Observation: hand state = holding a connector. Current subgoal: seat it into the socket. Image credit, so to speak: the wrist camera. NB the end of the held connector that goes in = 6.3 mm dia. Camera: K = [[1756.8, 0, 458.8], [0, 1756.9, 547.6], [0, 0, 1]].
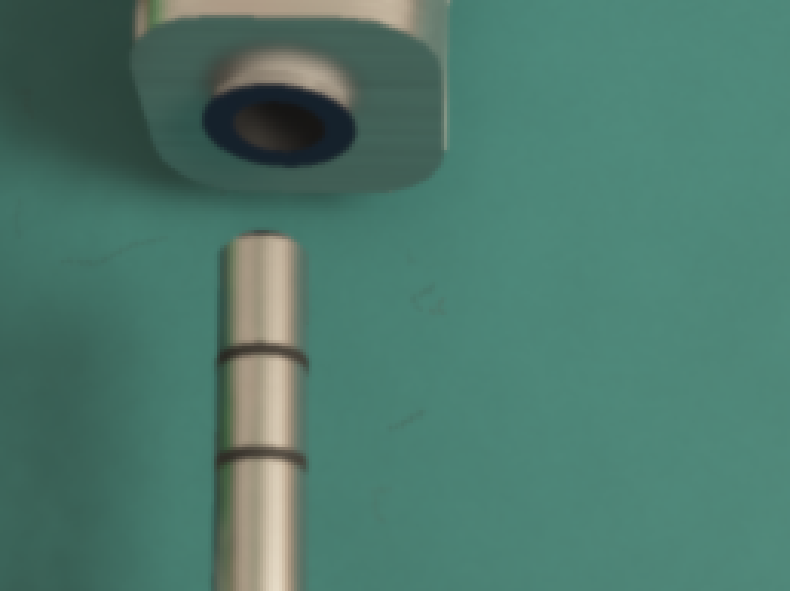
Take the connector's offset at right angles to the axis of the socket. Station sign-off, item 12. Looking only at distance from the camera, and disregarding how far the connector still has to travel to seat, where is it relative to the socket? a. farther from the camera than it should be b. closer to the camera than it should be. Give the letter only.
b
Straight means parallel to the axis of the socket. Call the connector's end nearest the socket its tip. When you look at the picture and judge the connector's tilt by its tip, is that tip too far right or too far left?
The tip is too far left.
